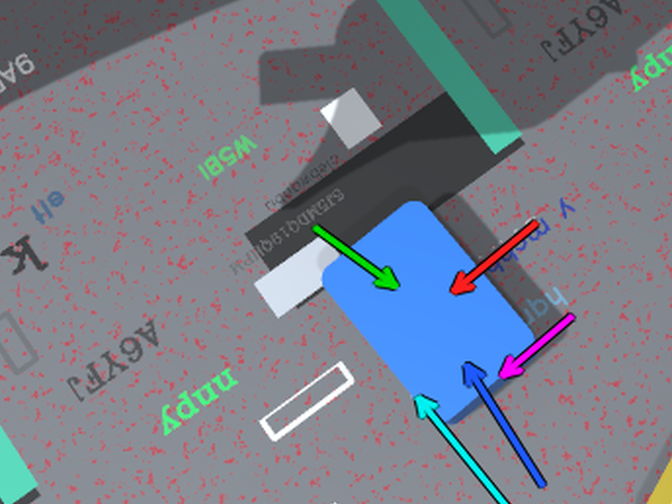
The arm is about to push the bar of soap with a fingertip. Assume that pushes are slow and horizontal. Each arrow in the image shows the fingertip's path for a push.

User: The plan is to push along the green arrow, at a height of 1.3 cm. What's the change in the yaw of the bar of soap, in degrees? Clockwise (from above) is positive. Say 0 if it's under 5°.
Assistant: 0

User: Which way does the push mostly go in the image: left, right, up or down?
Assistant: right

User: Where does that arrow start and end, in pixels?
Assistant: From (315, 228) to (394, 285)
